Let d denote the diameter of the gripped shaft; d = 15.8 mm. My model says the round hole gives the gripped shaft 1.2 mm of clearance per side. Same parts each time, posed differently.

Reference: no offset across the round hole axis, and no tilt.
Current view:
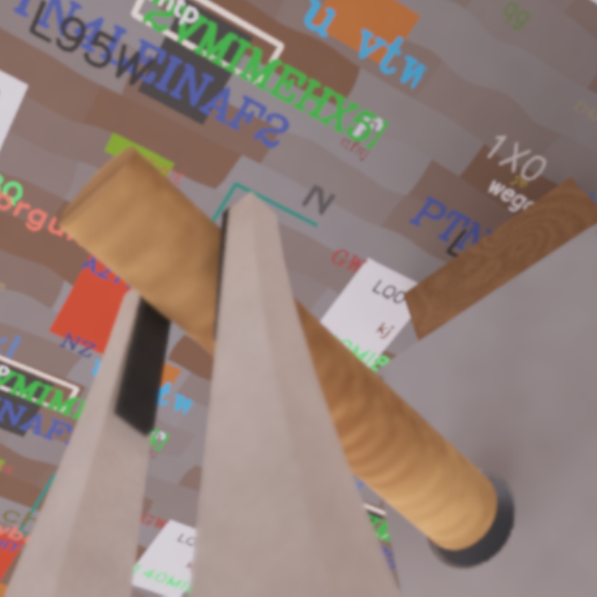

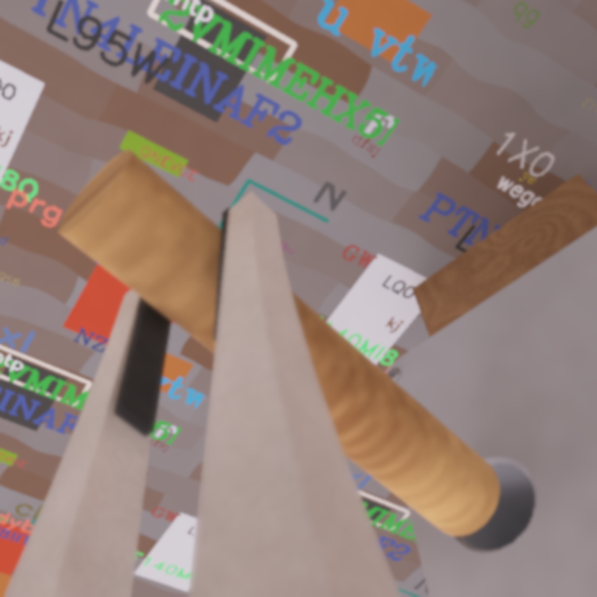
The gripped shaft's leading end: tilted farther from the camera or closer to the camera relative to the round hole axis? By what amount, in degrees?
1 degree farther
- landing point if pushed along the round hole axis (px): (485, 514)

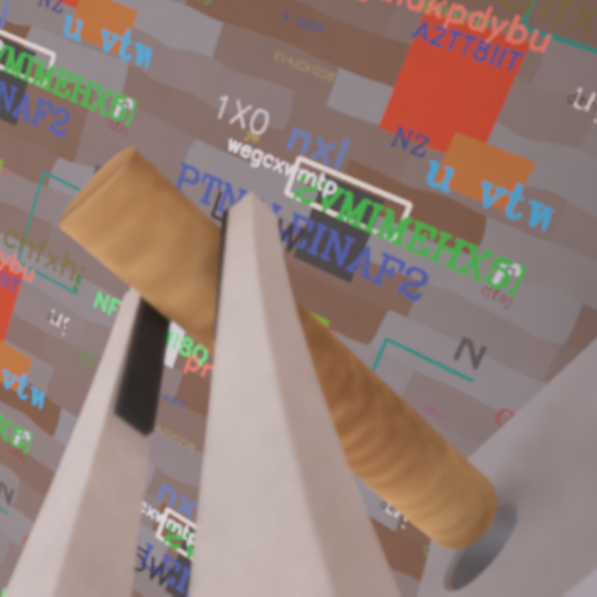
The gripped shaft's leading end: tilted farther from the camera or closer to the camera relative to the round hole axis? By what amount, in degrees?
33 degrees farther
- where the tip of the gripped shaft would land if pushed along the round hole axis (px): (482, 530)

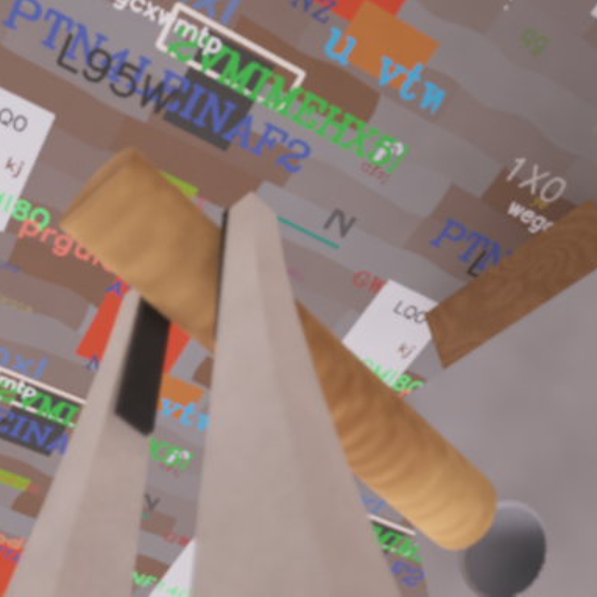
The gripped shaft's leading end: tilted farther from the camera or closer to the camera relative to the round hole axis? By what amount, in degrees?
1 degree farther
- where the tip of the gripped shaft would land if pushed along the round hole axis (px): (501, 544)

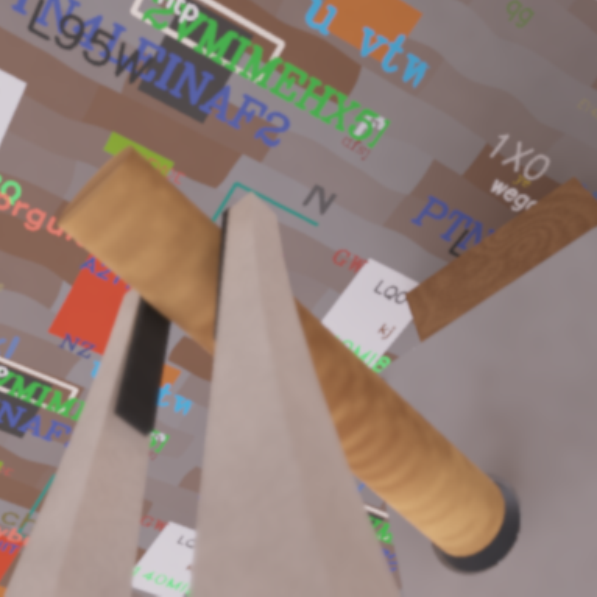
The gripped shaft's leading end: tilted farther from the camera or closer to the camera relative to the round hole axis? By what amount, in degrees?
2 degrees closer
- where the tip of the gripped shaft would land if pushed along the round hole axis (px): (475, 521)

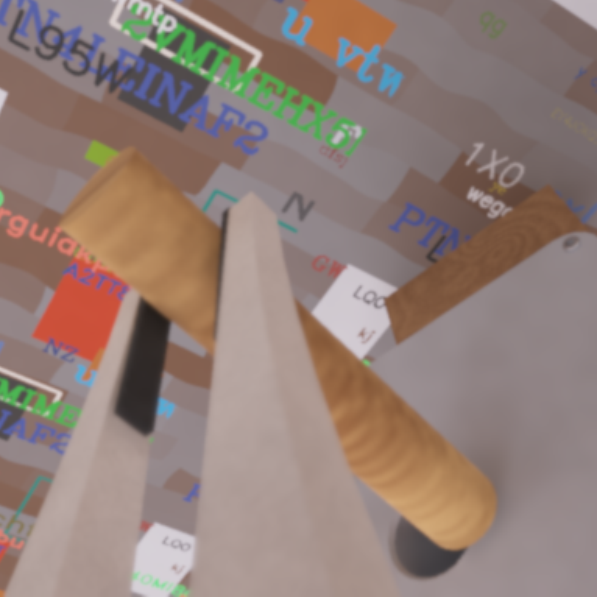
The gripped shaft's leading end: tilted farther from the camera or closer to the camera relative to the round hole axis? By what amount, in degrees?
0 degrees
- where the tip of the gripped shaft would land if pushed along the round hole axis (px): (463, 511)

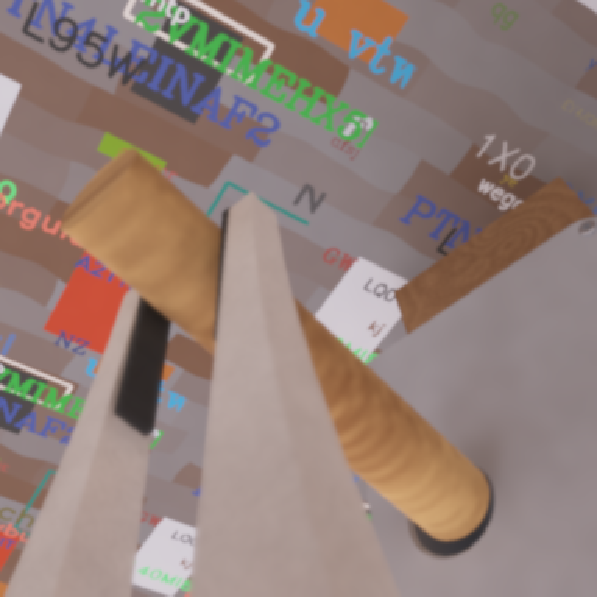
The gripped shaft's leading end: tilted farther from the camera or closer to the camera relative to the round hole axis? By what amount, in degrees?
2 degrees farther
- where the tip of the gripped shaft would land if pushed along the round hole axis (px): (457, 504)

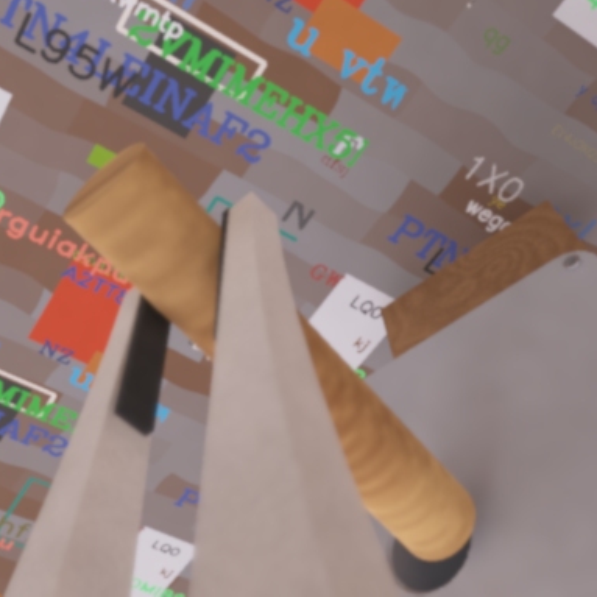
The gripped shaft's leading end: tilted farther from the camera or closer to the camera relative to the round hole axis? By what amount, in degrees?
1 degree farther
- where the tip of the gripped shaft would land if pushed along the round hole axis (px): (449, 530)
